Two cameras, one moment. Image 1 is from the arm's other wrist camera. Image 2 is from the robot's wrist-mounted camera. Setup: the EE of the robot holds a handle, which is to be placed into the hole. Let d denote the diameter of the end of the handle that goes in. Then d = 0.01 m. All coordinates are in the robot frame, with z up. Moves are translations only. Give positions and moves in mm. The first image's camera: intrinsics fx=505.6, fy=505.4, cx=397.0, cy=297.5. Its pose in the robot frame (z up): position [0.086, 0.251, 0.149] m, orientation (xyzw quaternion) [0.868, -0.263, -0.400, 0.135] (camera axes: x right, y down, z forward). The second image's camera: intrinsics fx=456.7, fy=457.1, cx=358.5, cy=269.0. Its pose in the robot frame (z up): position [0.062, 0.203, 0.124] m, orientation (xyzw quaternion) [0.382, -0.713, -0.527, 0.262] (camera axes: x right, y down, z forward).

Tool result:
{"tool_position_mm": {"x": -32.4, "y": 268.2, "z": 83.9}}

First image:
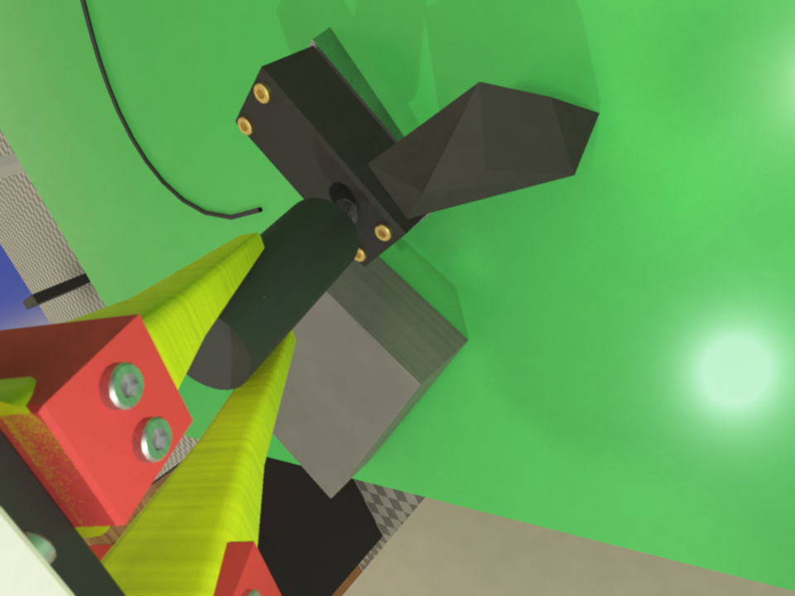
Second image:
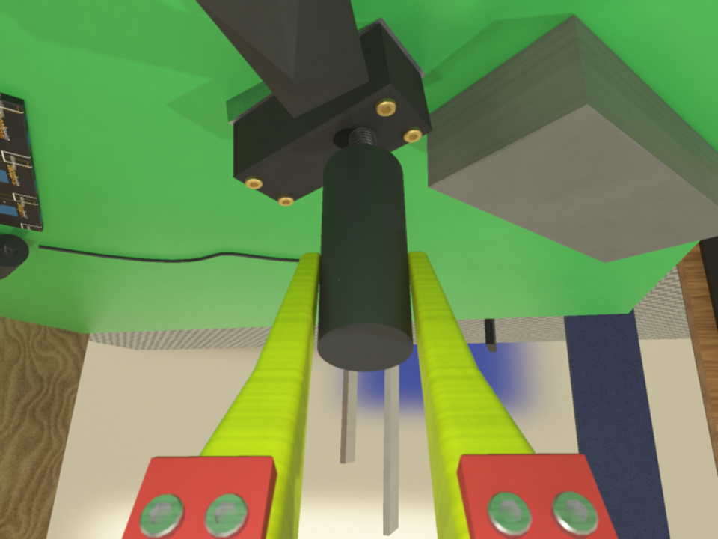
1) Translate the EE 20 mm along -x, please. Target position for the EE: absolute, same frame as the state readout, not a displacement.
{"x": -52.4, "y": 268.2, "z": 83.9}
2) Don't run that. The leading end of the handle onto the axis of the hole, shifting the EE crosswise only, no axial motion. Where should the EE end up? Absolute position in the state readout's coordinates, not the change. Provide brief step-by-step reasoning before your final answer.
Now at {"x": -32.4, "y": 268.2, "z": 83.9}
Move by {"x": 1.6, "y": 4.6, "z": 0.8}
x: -32.4 + 1.6 = -30.8
y: 268.2 + 4.6 = 272.8
z: 83.9 + 0.8 = 84.7
Final answer: {"x": -30.8, "y": 272.8, "z": 84.7}
